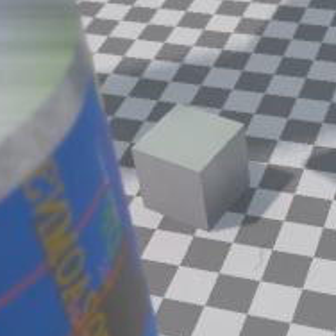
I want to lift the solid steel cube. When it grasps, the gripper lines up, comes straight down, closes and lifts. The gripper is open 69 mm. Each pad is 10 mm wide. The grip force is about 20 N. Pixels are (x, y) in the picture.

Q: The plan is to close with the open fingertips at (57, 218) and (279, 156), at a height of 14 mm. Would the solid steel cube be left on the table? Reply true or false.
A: true
